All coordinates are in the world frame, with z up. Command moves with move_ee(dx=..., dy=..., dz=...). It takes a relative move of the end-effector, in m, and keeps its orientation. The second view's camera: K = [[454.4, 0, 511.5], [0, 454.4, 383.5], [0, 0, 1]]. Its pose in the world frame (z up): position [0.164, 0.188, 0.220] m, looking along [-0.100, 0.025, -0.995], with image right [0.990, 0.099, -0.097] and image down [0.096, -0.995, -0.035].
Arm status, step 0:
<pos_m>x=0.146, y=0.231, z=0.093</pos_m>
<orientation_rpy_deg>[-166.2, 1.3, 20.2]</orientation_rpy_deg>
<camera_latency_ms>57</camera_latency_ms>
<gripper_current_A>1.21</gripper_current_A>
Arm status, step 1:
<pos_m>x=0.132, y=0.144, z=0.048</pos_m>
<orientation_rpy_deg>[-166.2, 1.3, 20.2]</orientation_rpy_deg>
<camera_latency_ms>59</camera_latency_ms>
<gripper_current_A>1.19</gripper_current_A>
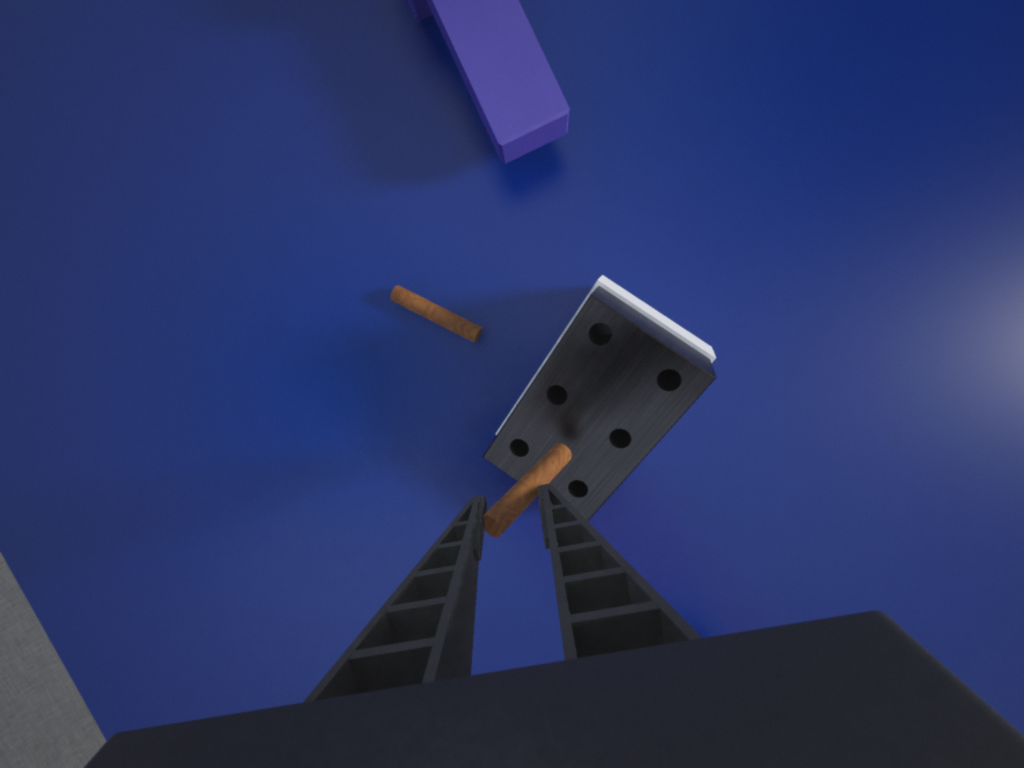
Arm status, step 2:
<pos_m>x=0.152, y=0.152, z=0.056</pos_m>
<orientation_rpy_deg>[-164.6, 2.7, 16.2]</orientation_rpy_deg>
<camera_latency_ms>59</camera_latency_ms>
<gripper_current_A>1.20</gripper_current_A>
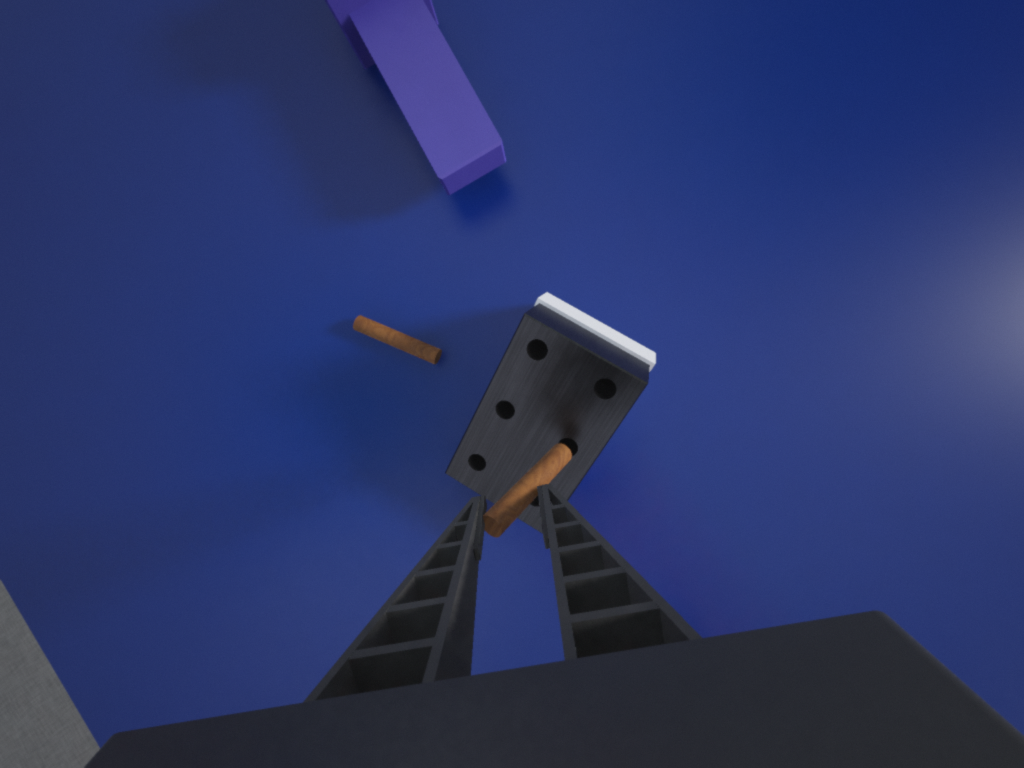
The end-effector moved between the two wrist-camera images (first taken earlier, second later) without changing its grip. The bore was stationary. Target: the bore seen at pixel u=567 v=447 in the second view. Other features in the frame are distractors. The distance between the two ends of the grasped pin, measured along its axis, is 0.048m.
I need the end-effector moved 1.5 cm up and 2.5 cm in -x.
move_ee(dx=-0.025, dy=0.000, dz=0.015)
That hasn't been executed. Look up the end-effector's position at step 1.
x=0.132, y=0.144, z=0.048
